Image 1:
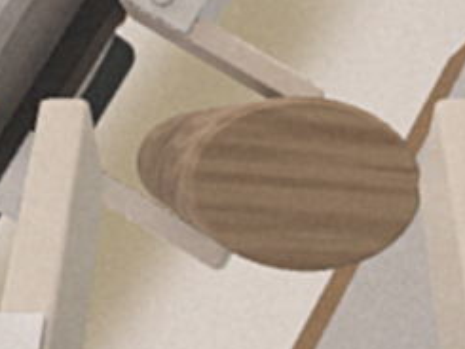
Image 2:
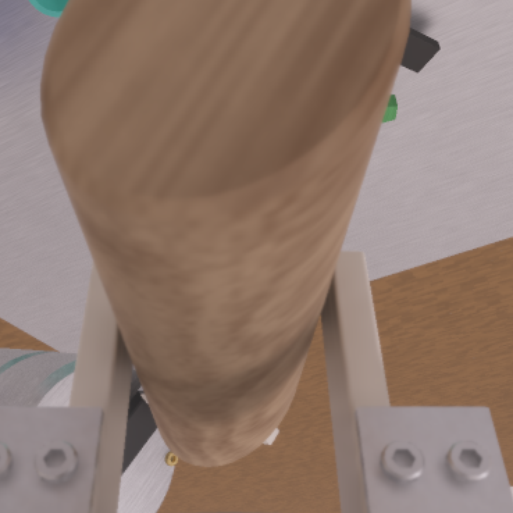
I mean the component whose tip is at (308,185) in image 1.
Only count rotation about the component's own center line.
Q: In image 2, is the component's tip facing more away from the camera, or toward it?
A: Away
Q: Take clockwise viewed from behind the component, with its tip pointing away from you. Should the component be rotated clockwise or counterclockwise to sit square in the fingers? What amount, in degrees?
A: 28 degrees counterclockwise
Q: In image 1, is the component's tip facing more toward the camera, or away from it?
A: Toward
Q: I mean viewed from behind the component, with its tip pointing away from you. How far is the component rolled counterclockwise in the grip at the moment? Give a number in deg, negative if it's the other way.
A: -28
